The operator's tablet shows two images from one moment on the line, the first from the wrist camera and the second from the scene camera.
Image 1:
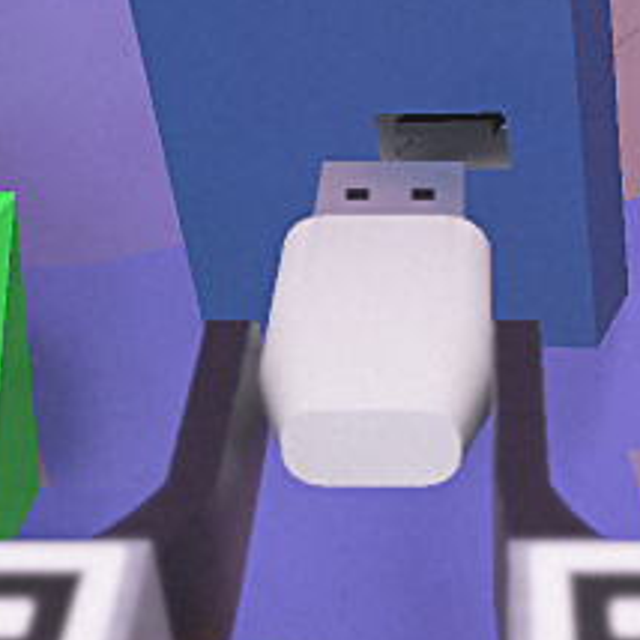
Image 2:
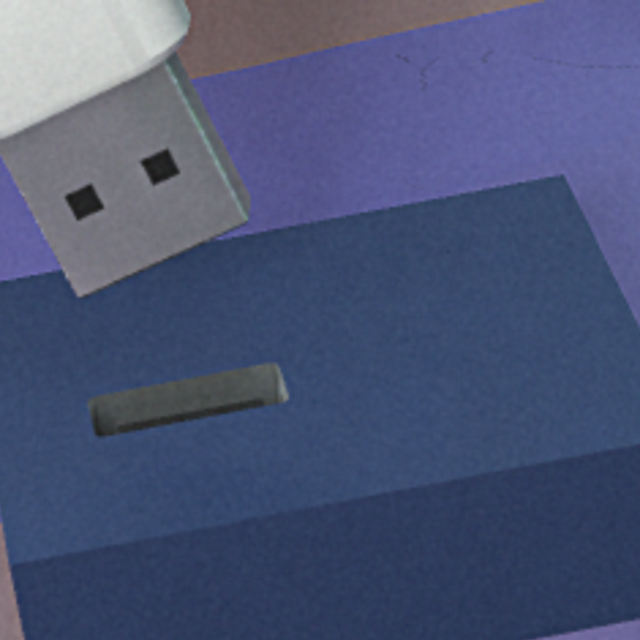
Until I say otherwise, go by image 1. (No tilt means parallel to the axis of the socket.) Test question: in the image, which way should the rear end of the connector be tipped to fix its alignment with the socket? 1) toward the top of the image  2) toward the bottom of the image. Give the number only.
1

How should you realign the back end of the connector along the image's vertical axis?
Tilt it up

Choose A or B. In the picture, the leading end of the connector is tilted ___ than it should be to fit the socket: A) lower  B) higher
B

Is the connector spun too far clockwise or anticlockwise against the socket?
clockwise

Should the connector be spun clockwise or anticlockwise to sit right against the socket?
anticlockwise

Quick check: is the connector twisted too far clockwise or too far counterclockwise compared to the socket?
clockwise

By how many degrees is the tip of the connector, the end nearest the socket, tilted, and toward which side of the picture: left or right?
19° to the left

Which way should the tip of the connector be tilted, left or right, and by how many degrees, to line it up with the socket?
Right, 19 degrees

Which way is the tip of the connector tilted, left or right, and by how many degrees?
Left, 19 degrees
